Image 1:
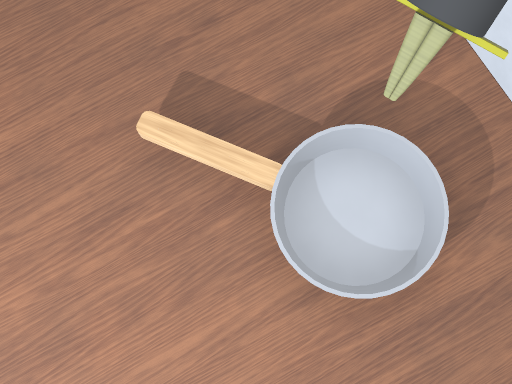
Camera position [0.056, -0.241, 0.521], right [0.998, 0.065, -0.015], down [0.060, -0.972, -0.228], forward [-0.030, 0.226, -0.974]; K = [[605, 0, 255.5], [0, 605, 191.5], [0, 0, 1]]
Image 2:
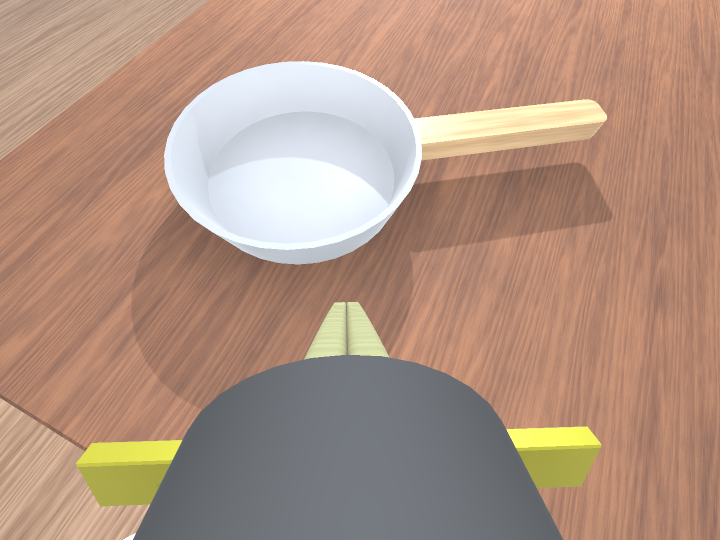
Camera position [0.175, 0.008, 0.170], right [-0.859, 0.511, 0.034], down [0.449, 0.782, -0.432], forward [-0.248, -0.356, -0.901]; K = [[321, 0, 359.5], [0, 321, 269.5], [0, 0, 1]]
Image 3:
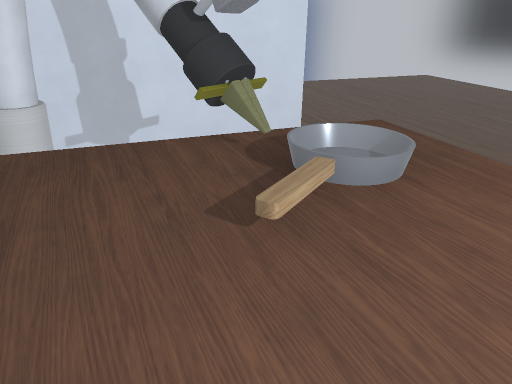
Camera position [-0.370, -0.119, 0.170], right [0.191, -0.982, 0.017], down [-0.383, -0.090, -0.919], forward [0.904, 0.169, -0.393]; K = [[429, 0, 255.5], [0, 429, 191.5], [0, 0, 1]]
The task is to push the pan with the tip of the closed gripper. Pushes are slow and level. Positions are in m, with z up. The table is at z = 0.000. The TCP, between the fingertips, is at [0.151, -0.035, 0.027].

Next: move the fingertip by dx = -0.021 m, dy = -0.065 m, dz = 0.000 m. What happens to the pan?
It slides along with almost no turn.

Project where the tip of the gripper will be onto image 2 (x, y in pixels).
[320, 191]

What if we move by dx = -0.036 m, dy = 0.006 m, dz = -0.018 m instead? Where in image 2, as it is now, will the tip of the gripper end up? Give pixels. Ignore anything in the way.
[410, 292]
